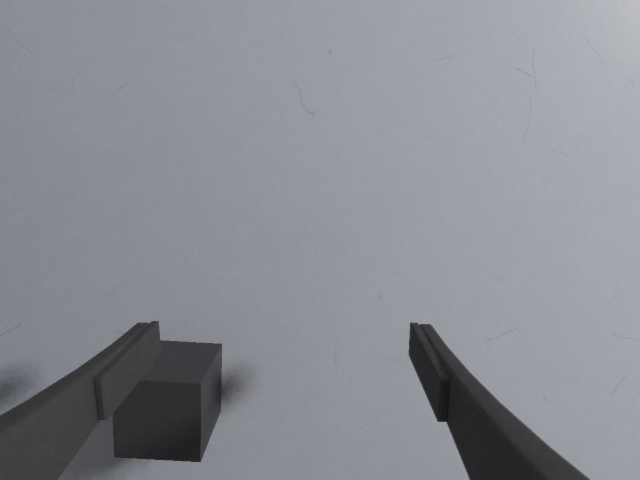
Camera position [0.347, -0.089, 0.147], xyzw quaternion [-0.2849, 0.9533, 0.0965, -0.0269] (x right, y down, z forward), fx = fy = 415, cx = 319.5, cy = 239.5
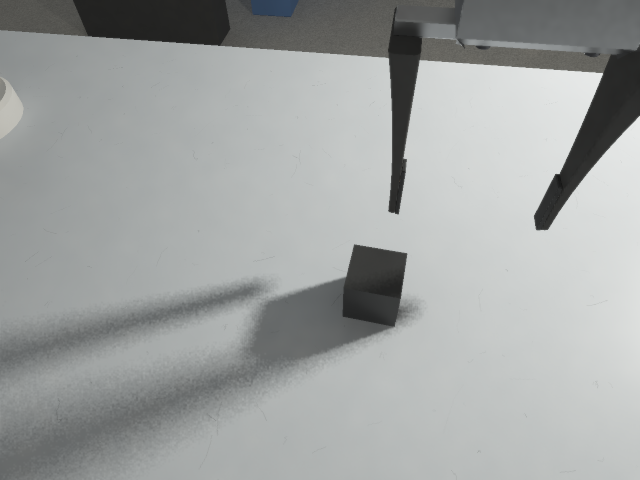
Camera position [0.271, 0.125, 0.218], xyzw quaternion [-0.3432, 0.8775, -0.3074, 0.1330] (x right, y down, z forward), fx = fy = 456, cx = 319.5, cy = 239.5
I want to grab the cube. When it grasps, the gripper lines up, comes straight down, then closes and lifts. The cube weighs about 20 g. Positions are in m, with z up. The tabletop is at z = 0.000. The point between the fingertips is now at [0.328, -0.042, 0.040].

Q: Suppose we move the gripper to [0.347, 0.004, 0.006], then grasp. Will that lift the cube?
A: Yes.
